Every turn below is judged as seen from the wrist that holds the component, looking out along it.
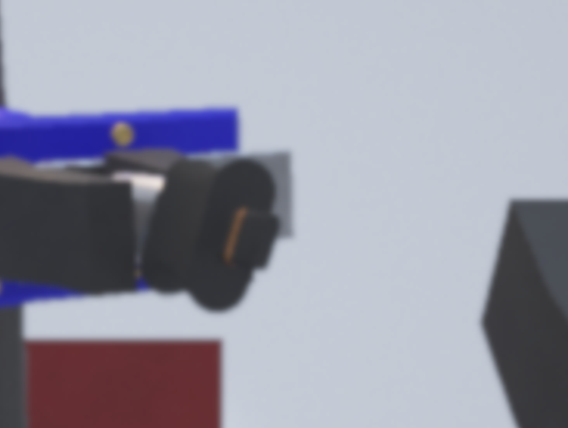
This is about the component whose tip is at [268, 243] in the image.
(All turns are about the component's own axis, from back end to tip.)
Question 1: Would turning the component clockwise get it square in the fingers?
Yes
